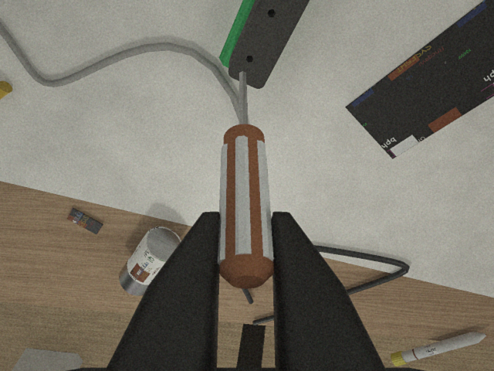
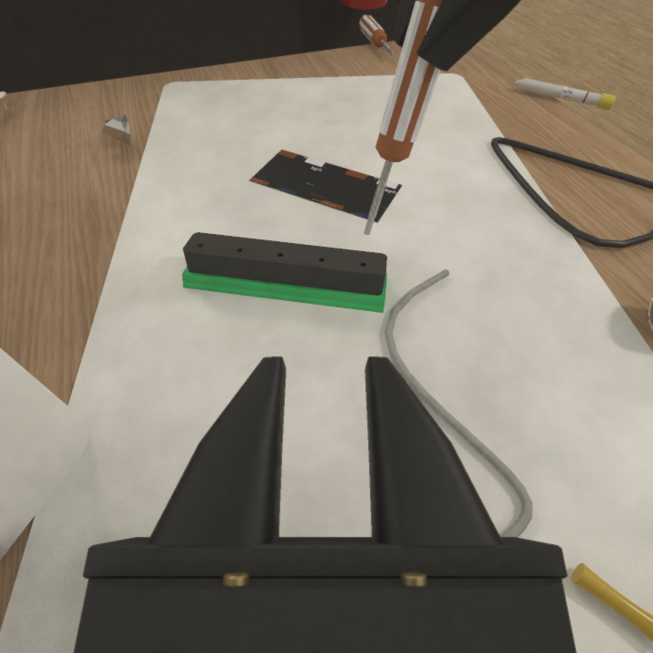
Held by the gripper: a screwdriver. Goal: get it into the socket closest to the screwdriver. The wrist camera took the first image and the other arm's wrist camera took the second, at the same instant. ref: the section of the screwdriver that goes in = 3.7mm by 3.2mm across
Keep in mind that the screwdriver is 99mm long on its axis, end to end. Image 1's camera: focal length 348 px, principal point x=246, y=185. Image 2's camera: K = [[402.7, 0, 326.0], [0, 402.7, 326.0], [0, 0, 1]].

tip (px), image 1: x=242, y=74
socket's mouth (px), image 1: x=249, y=59
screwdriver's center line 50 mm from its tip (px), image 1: x=244, y=155
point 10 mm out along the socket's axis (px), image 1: x=249, y=66
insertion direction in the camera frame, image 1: [0.00, -0.66, 0.75]
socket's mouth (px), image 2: x=363, y=264
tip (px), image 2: x=366, y=233
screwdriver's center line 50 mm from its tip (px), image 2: x=398, y=132
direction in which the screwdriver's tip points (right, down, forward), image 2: [-0.21, 0.74, 0.64]
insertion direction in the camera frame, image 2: [-0.04, 0.71, 0.71]
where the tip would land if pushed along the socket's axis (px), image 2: x=362, y=268
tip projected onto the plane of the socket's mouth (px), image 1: x=243, y=55

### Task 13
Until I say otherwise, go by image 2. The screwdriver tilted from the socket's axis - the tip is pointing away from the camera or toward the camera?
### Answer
toward

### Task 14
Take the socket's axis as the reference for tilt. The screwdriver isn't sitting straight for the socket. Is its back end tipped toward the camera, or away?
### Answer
Away

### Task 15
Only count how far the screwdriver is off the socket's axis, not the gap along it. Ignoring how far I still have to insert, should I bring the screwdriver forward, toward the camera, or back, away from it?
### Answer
I should bring it back.

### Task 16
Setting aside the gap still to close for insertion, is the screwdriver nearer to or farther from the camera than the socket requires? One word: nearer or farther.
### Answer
nearer

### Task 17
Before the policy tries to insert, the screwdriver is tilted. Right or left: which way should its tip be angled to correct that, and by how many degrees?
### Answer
Right, 10 degrees
